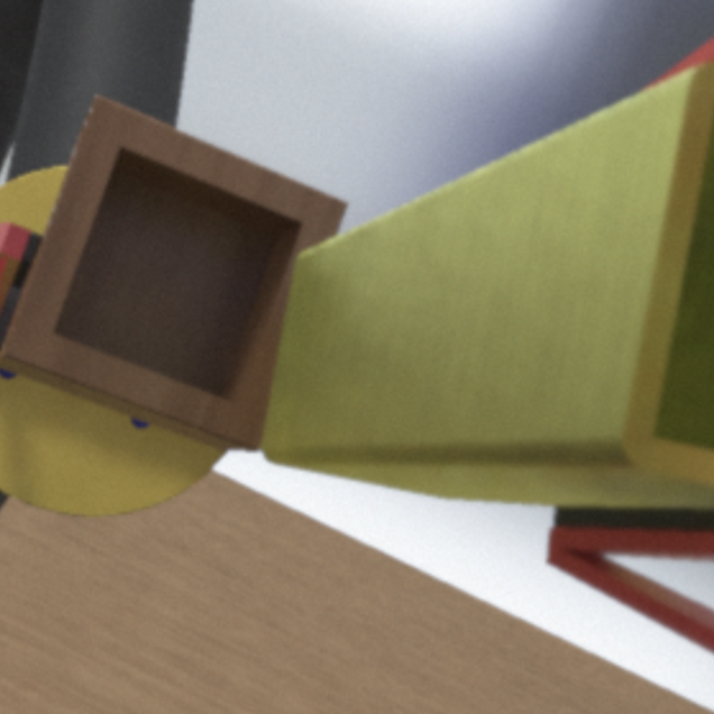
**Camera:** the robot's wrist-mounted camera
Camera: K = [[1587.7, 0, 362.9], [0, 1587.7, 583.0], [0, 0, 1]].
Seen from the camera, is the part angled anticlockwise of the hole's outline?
Yes
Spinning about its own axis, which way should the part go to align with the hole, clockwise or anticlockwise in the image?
It should go clockwise.
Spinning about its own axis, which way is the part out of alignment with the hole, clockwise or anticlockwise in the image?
It's out anticlockwise.
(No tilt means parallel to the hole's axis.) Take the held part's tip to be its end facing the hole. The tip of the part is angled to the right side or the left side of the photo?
It is angled to the left side.
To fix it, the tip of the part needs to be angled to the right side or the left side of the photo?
It needs to be angled to the right side.
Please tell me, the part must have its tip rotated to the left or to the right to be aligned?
To the right.
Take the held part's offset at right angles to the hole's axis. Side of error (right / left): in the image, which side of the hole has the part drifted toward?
Right
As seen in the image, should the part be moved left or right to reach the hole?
Left
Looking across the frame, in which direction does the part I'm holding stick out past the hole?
To the right.
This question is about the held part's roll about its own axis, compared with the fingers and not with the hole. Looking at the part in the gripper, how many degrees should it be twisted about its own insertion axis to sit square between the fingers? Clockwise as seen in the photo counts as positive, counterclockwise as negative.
-2.7°
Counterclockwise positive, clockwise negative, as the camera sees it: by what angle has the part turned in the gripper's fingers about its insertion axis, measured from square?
-2.7°
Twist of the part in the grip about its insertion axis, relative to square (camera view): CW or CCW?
CW
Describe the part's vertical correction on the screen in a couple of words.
Move it up
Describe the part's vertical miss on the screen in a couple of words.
Too far down
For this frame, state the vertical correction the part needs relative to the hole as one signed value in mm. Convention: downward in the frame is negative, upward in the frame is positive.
+16.4 mm
